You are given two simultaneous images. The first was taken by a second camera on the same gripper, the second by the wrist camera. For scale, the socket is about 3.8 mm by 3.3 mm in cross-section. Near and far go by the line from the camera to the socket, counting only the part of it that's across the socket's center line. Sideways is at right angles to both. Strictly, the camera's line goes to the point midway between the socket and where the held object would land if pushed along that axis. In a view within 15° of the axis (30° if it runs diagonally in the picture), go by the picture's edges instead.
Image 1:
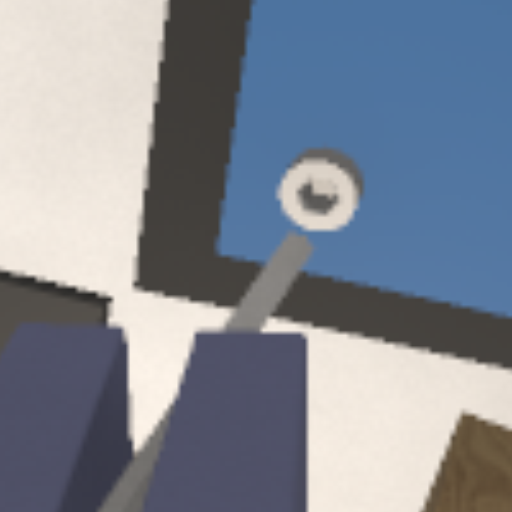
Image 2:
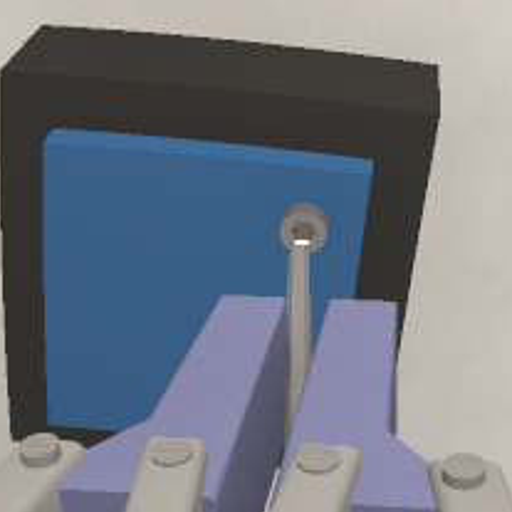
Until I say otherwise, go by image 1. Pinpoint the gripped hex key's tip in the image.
(297, 247)
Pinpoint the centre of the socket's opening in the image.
(318, 196)
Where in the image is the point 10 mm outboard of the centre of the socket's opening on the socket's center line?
(298, 238)
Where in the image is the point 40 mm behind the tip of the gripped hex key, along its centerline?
(160, 452)
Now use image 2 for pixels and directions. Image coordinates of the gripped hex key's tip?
(298, 253)
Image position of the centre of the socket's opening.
(303, 233)
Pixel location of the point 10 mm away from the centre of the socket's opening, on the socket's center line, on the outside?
(298, 260)
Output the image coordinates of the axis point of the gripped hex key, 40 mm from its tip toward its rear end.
(298, 394)
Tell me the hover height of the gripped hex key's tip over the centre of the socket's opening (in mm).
9.6 mm
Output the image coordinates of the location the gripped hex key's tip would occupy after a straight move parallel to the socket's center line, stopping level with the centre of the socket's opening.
(303, 227)
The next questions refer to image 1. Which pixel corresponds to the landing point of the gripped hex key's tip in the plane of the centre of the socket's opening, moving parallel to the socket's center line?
(316, 206)
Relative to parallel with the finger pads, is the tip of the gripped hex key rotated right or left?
right
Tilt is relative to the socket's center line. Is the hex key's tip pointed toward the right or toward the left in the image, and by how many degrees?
Toward the right, 4°
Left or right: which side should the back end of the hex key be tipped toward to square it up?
Right
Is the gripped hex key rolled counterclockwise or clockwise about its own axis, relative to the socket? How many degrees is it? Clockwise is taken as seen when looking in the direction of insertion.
Can't tell exactly from this view: somewhere between 1° counterclockwise and 33° counterclockwise. I'd look again from closer, or from another side.
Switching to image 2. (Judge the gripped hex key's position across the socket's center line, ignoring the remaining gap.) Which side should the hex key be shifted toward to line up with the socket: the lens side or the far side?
the far side
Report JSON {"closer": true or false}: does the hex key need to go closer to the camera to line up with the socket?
{"closer": false}
